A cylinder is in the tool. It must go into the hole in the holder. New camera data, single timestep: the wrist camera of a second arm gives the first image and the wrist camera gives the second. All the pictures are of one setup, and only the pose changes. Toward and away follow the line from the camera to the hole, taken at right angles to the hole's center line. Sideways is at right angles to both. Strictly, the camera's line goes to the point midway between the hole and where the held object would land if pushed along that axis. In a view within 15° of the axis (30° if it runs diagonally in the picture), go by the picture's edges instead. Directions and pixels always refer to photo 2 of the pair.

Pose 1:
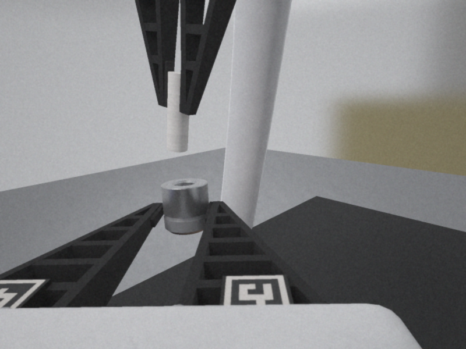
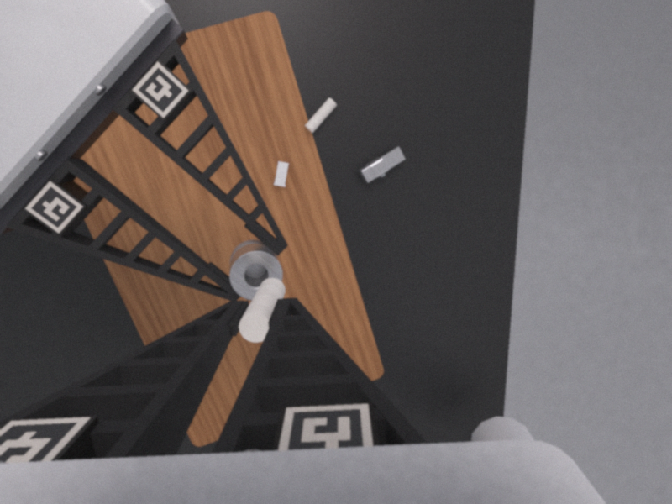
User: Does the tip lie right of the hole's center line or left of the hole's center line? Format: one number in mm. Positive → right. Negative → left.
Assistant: +5.2
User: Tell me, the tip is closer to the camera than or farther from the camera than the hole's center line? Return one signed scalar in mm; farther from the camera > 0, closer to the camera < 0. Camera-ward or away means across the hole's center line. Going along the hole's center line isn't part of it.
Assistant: +1.5
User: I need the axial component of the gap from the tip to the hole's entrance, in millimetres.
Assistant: 17.0

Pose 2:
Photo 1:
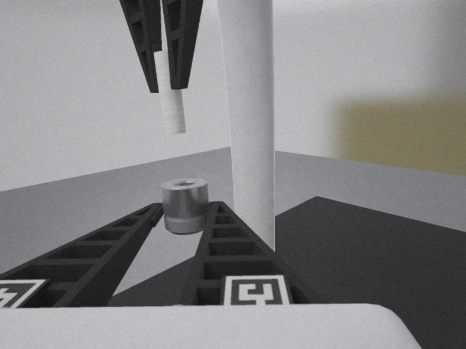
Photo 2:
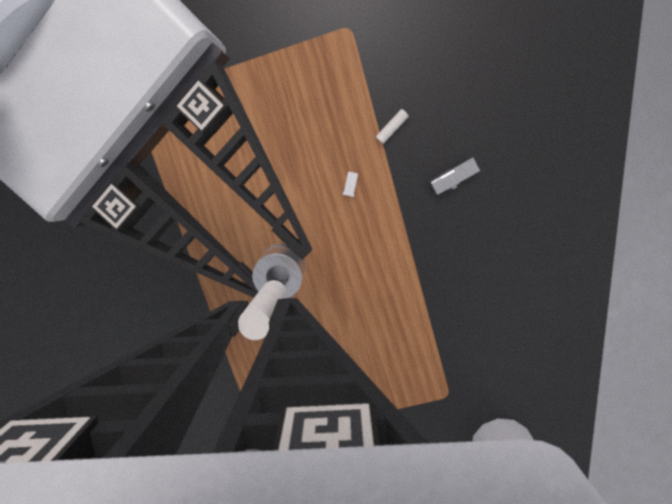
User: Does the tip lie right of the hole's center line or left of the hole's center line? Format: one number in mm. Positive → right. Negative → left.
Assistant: +1.6
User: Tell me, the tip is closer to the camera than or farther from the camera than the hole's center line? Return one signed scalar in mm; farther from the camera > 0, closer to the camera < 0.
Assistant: -2.4
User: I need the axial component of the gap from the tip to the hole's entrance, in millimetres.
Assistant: 25.3

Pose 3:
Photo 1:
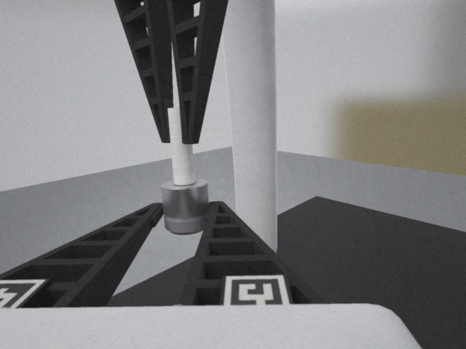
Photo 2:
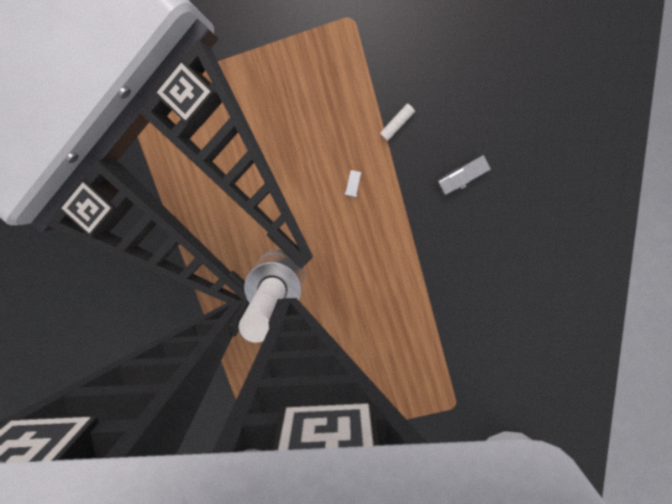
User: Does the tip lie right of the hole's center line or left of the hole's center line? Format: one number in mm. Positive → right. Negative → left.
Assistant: 0.0
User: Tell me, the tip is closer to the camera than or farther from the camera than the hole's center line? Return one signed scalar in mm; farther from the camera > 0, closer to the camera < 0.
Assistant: 0.0
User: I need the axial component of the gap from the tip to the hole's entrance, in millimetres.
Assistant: 0.2
